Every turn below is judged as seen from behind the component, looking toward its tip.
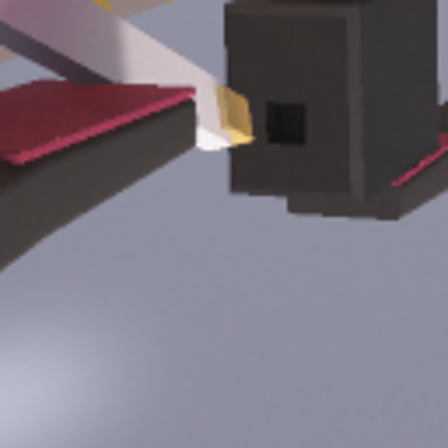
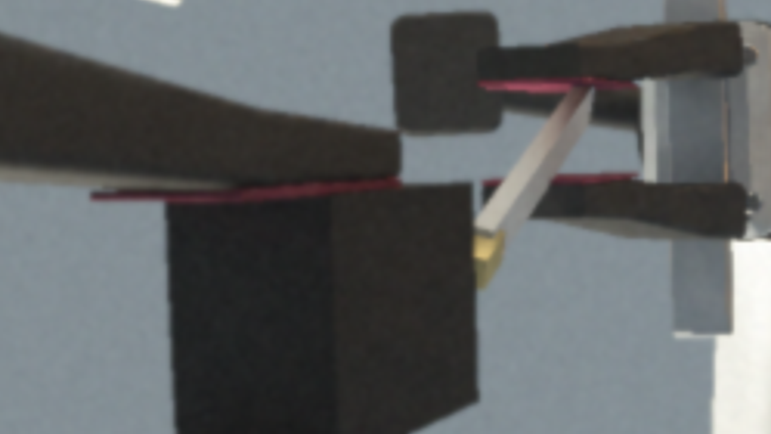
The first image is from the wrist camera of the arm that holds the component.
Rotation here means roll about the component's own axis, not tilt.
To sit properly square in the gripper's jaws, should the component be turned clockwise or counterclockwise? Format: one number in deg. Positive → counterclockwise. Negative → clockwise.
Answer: -16
